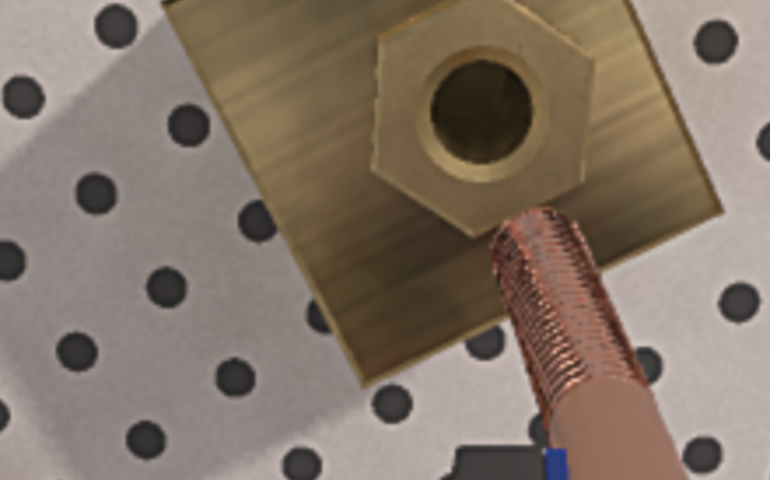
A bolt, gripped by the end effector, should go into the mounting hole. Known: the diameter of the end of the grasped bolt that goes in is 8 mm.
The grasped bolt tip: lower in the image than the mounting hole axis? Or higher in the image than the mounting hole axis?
Lower
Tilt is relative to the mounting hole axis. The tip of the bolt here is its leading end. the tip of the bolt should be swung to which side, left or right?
right
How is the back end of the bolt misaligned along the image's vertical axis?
Tilted down
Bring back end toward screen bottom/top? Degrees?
Toward screen top, 13°
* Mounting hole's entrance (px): (482, 114)
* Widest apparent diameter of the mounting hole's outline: 106 px
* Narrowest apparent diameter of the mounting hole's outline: 102 px
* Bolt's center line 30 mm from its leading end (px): (605, 428)
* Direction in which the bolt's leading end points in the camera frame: [-0.07, -0.52, 0.85]
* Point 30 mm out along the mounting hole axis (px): (507, 168)
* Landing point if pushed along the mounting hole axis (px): (534, 244)
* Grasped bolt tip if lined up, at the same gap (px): (484, 118)
